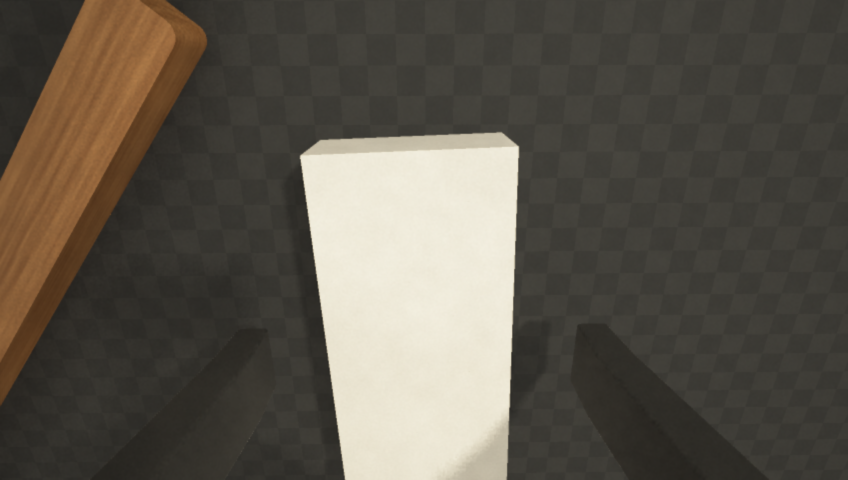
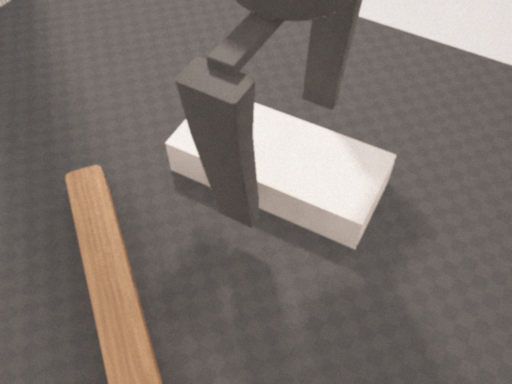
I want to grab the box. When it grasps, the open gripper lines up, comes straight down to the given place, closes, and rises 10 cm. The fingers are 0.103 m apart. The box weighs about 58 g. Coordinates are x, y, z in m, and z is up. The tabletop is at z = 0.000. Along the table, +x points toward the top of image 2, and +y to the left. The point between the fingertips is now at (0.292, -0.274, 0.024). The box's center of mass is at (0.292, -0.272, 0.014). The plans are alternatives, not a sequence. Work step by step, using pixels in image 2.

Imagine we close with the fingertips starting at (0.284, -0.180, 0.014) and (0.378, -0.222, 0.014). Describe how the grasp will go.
Open fingertips: (140, 172) and (210, 77)
Their height above the table: 0.014 m
Way in: clear.
The fingers overlap it by 0.014 m from their tips.
They only catch its edge, so the first finger pushes it aside.
Answer: A finger catches its edge, and pushes it aside.

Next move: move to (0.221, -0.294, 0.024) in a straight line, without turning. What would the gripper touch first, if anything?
Path of the gripper's tip: (282, 152) to (320, 244)
Height above the table: 0.024 m to 0.024 m
After 0.031 m, a finger hits the box at (348, 137).
Answer: The box
